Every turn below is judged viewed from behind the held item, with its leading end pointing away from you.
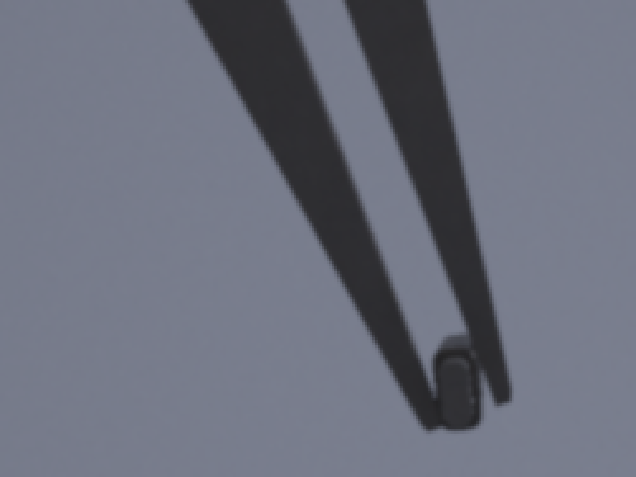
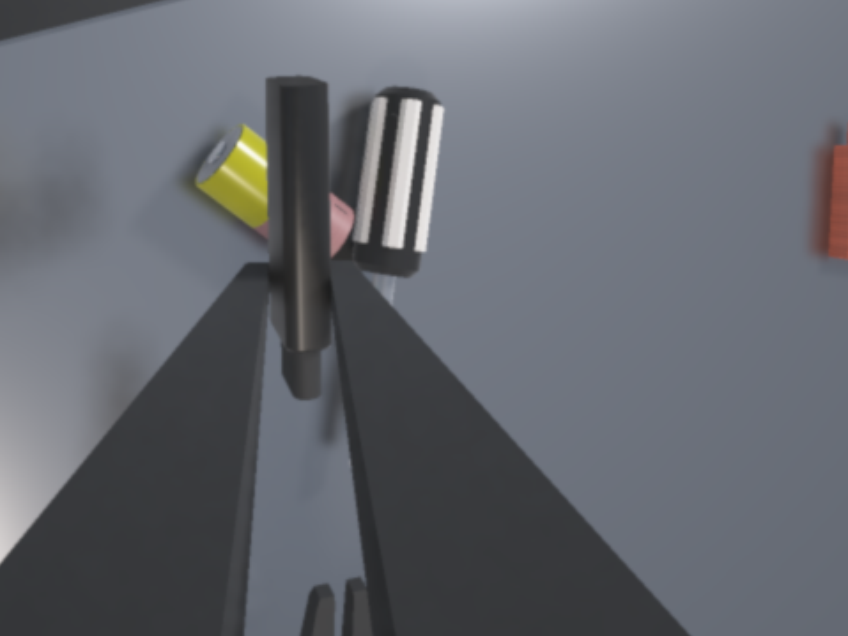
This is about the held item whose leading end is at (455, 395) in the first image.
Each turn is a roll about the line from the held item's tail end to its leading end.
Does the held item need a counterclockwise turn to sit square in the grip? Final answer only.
No
